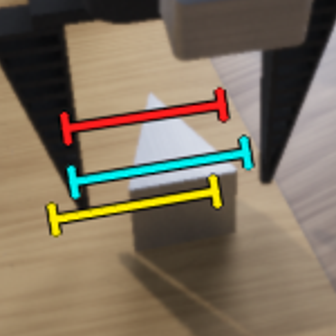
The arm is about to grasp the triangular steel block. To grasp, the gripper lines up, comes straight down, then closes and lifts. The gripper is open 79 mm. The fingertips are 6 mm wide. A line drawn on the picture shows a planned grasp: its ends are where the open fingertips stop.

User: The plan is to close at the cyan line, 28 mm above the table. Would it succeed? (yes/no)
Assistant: yes
